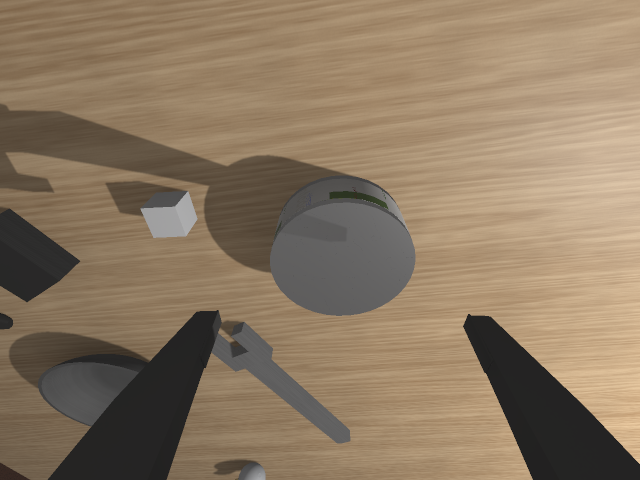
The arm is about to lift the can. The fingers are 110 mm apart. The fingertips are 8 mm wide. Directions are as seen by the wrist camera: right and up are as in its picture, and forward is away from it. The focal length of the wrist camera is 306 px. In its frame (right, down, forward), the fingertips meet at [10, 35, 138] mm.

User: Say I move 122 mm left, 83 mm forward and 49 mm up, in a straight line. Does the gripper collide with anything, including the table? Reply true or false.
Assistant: true
